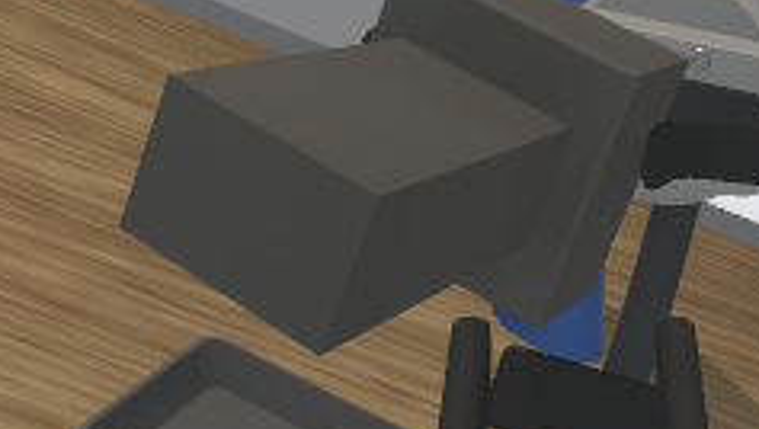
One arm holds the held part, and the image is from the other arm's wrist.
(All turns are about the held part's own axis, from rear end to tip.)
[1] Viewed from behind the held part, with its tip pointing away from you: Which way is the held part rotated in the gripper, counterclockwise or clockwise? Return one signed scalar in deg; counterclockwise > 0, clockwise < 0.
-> 13
